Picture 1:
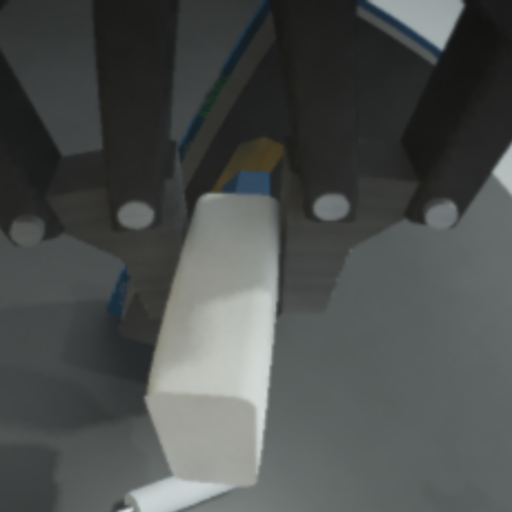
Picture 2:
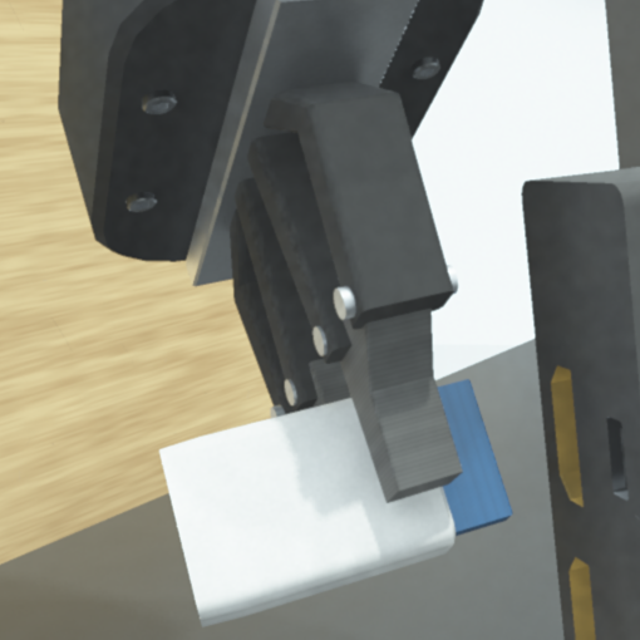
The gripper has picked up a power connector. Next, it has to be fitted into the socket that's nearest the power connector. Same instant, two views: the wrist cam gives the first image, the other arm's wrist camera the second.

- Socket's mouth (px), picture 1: (240, 181)
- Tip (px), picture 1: (246, 220)
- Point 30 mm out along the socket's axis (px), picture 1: (239, 268)
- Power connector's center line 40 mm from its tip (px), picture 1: (217, 391)
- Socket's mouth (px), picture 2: (565, 434)
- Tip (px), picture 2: (486, 451)
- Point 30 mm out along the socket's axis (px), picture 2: (396, 470)
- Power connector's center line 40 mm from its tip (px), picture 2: (240, 521)
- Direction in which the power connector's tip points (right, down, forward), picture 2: [0.91, -0.22, 0.34]
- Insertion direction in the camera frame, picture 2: [0.90, -0.14, 0.42]
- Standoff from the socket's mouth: 14.9 mm
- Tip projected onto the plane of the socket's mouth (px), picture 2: (568, 433)
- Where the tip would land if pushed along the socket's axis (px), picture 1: (246, 182)
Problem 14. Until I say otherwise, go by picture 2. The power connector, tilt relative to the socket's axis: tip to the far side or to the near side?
Near side
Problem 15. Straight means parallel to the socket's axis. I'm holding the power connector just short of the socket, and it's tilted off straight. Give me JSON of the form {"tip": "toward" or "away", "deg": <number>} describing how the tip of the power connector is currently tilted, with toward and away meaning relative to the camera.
{"tip": "toward", "deg": 5.4}
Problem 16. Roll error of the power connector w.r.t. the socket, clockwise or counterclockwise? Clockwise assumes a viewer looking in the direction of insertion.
Counterclockwise
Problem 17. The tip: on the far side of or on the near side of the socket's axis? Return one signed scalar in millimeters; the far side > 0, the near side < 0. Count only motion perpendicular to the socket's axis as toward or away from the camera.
-1.2
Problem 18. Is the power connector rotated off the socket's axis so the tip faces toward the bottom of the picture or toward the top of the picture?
Up
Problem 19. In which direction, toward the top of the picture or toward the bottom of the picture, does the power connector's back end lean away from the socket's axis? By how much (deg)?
Down, 3.6°
